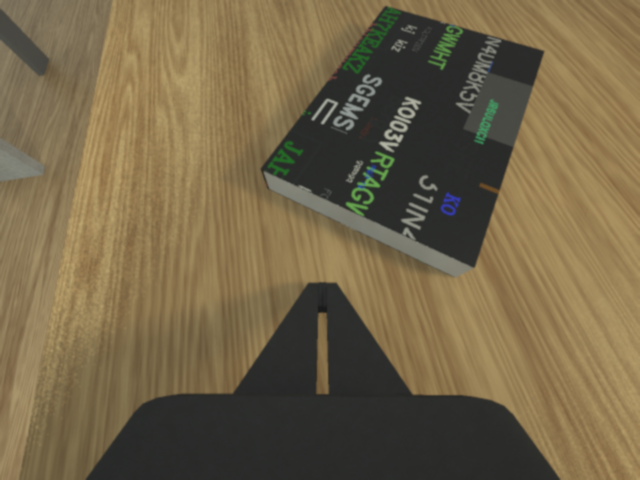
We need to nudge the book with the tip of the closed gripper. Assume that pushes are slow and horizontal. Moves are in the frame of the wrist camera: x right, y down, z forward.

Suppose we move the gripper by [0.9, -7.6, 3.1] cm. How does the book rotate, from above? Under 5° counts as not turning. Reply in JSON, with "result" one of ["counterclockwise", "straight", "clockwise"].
{"result": "clockwise"}
